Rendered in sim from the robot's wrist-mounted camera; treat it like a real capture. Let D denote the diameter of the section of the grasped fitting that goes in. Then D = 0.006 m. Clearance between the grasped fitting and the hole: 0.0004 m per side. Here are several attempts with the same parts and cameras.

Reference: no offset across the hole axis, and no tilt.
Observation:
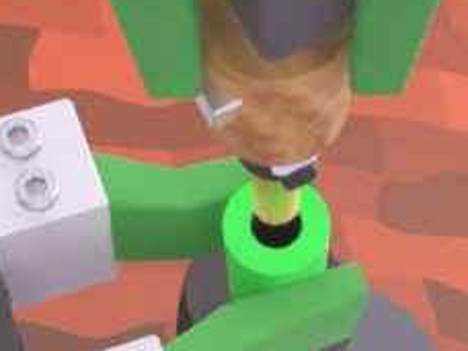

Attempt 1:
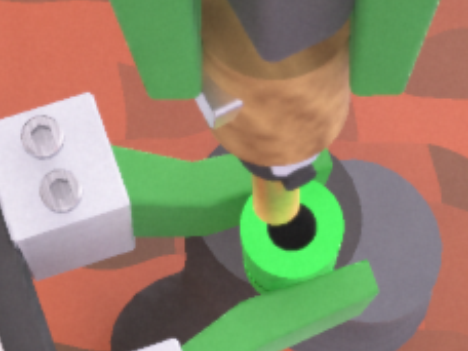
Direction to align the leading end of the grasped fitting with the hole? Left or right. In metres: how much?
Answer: 0.0023 m right
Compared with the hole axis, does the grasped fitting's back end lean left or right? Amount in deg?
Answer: 0.5° left
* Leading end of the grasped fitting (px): [276, 204]

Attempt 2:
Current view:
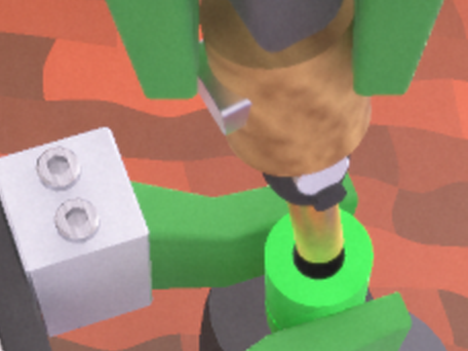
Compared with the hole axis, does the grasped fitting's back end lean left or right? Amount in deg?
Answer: 8.0° left
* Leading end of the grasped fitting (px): [320, 243]

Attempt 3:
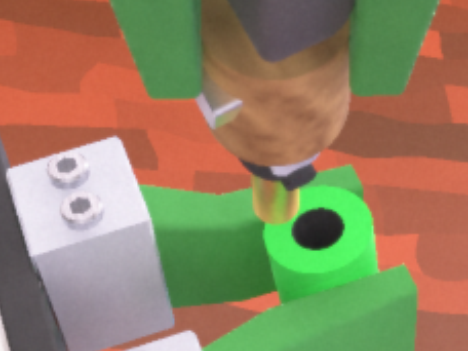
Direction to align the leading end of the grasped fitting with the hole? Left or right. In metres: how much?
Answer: 0.0046 m right
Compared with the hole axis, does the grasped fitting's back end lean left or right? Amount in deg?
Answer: 5.7° right
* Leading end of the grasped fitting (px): [276, 204]

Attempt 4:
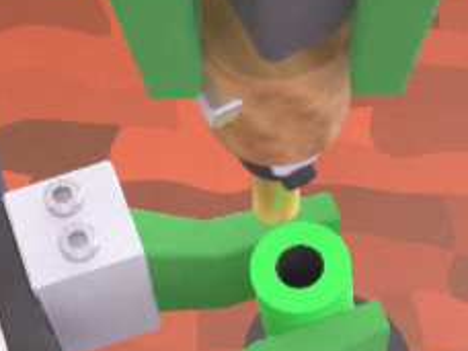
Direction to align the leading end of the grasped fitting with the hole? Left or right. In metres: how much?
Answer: 0.0017 m right
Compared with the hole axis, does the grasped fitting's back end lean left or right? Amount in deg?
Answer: 4.5° right
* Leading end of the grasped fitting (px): [276, 204]

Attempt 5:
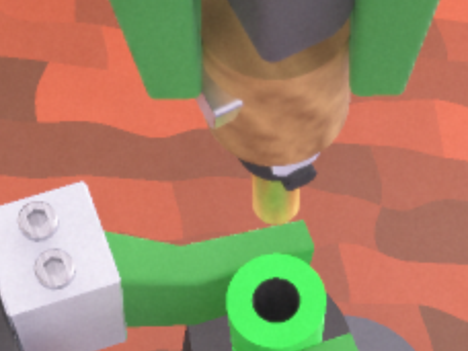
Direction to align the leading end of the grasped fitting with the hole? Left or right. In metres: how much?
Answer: 0.0001 m left
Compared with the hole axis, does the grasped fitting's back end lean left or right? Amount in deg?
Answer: 0.0°
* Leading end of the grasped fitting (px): [276, 204]

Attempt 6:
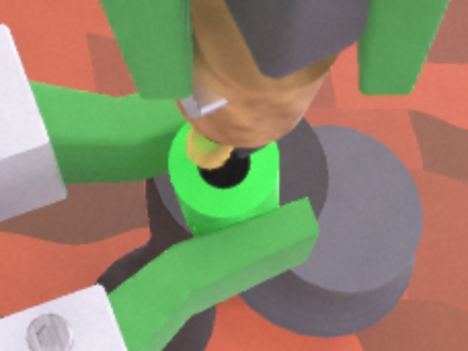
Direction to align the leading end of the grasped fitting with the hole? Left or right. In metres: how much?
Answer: 0.0016 m right
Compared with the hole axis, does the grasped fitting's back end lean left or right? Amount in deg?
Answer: 11.1° right
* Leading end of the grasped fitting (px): [207, 146]

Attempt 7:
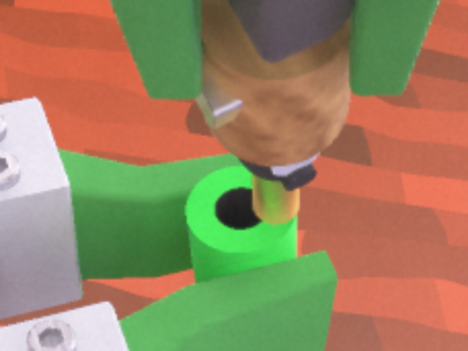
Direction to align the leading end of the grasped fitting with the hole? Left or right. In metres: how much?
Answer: 0.0046 m left
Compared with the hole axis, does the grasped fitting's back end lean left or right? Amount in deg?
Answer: 0.0°
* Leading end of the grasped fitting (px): [276, 204]
